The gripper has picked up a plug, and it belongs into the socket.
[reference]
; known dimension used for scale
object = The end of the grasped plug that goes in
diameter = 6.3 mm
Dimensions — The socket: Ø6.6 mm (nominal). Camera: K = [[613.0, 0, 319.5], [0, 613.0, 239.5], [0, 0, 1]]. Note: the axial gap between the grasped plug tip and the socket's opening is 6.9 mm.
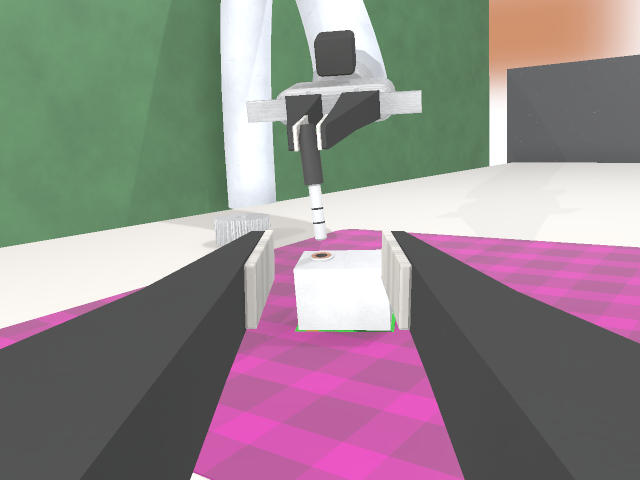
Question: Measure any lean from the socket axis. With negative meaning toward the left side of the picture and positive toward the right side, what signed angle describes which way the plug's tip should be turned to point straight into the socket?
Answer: -3°
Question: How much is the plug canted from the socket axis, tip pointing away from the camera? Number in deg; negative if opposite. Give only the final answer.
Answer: -8
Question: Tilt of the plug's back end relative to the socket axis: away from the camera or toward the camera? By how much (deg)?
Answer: 8 deg away
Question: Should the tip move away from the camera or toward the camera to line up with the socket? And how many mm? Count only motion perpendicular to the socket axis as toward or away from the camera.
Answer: 5.7 mm toward
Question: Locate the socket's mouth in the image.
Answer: [321, 255]
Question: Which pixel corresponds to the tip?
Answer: [321, 239]
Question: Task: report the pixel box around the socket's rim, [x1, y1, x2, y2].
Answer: [315, 253, 327, 257]
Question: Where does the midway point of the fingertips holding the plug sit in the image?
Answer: [307, 138]
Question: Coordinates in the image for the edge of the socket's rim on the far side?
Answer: [321, 253]
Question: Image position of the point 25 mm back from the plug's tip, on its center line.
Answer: [315, 193]
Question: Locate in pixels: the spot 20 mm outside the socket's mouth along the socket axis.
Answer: [318, 218]
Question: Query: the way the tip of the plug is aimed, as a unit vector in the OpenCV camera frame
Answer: [0.12, 0.98, 0.16]
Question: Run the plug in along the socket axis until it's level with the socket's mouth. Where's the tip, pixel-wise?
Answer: [322, 252]
